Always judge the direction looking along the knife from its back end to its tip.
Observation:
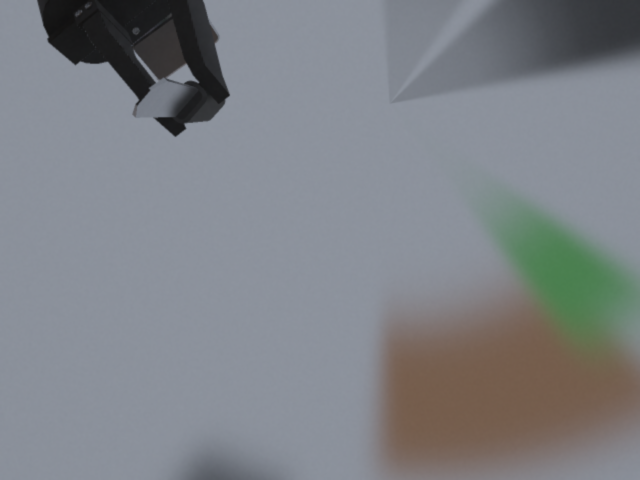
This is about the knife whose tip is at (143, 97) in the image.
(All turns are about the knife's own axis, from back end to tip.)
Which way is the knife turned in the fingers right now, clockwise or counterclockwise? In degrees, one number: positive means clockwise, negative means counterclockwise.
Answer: 11
